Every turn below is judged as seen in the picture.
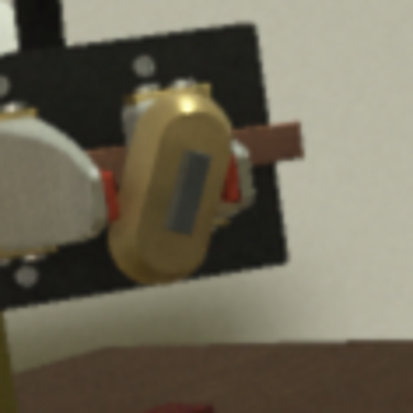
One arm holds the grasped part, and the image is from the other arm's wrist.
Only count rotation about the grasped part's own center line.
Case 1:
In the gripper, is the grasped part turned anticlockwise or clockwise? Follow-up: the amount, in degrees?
clockwise, 22.9°
